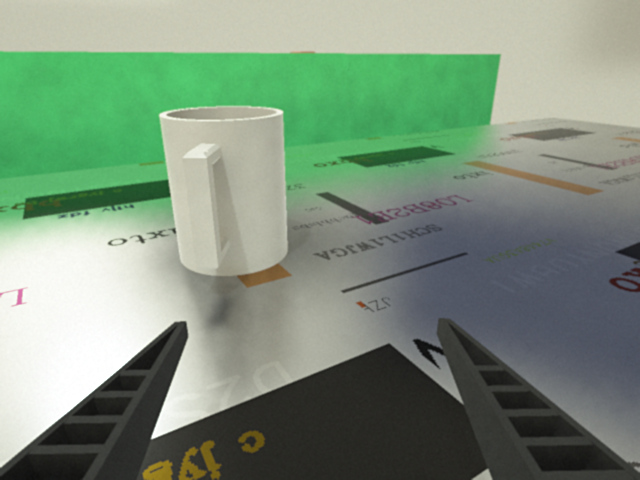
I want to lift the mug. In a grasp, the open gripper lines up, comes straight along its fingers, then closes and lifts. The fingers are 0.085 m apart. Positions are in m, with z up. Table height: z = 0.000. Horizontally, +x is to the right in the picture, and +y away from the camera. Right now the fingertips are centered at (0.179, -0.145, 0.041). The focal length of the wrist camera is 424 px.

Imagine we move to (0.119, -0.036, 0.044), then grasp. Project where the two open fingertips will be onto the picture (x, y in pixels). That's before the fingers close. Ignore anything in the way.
(137, 212) and (286, 211)

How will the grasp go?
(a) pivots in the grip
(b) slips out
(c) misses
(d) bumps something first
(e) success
e
